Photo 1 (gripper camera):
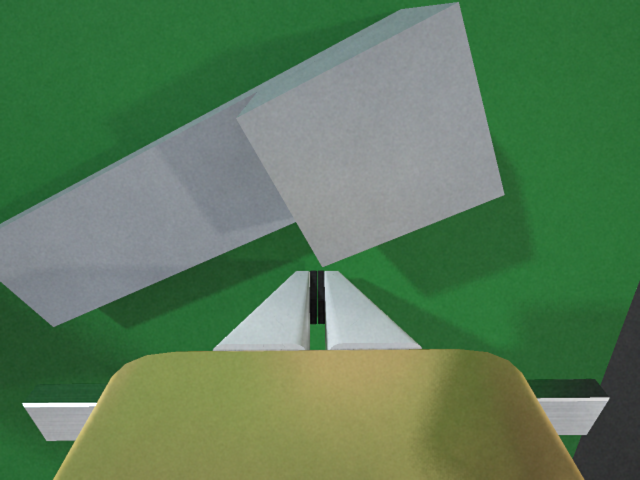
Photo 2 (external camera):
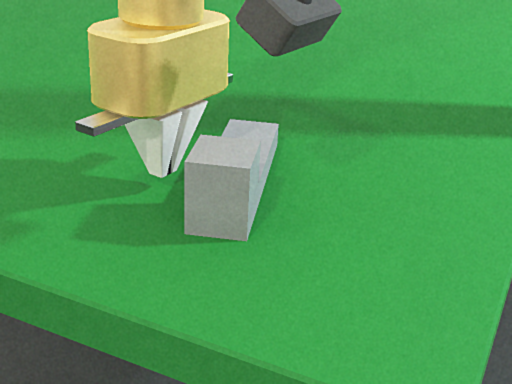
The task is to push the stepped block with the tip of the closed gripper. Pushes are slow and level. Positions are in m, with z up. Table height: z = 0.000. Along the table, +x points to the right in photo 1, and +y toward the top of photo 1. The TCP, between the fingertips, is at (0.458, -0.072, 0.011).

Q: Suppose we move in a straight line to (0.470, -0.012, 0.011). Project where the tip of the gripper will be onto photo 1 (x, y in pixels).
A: (361, 105)

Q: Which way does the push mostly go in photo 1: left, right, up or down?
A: up

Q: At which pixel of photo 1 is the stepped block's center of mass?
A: (244, 177)

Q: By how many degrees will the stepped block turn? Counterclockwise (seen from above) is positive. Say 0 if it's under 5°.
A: 29
